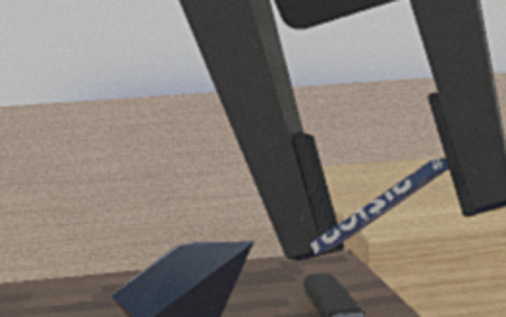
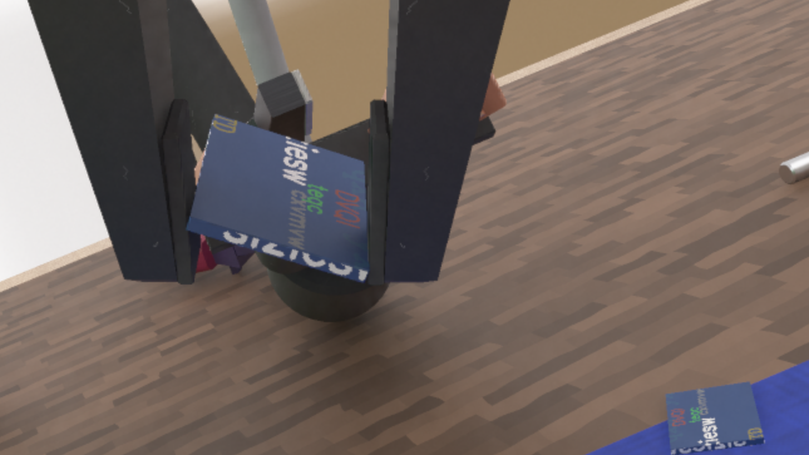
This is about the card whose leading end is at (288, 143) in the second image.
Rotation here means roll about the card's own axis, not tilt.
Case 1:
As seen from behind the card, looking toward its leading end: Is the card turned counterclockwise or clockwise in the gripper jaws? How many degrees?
Clockwise, 19°
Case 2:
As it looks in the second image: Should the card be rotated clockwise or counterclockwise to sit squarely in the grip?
Counterclockwise
